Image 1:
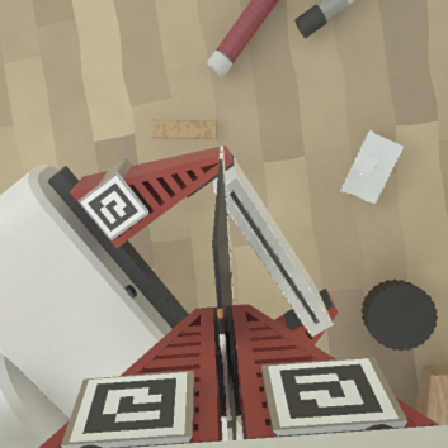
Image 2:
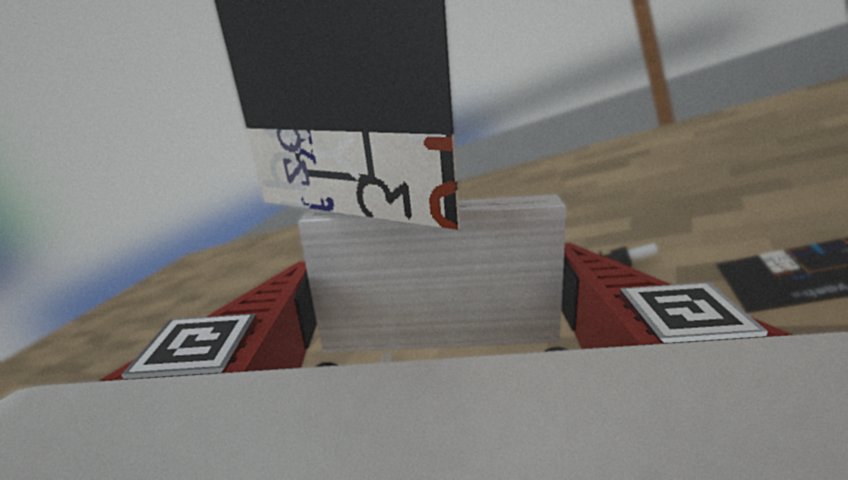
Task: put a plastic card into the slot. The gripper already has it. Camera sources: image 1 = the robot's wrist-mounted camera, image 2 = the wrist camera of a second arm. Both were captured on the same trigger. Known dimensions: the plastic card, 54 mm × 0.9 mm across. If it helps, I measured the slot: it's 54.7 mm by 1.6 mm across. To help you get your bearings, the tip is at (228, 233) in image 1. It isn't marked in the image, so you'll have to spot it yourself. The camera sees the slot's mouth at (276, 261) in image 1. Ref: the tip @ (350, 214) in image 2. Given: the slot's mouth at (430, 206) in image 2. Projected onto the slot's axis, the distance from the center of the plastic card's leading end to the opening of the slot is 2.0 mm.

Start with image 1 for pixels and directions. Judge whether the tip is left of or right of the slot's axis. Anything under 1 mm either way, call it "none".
left

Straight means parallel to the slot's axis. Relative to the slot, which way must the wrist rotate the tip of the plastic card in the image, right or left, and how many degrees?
Left, 3 degrees

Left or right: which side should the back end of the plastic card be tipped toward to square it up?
Right

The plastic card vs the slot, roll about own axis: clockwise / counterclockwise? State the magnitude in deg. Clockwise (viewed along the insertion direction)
clockwise, 29°

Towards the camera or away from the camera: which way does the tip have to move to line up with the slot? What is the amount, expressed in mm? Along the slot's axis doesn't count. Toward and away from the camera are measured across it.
away, 14.1 mm

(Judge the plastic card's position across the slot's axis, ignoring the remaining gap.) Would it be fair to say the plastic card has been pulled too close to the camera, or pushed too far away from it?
pulled

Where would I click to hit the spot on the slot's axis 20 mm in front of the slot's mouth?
(284, 286)

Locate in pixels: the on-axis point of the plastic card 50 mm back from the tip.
(227, 300)

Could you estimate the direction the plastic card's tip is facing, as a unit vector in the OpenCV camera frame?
[0.04, -0.43, 0.90]

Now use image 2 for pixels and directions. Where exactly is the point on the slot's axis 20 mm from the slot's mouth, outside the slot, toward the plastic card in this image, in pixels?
(424, 120)

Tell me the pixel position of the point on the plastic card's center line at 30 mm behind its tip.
(325, 71)

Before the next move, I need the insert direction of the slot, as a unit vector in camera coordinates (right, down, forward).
[0.07, 0.92, 0.38]

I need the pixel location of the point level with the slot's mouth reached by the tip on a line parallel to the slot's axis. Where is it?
(351, 222)

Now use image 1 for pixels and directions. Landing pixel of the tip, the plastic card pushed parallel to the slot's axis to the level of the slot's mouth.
(227, 231)

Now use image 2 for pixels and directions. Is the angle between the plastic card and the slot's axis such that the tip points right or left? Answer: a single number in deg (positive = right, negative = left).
1
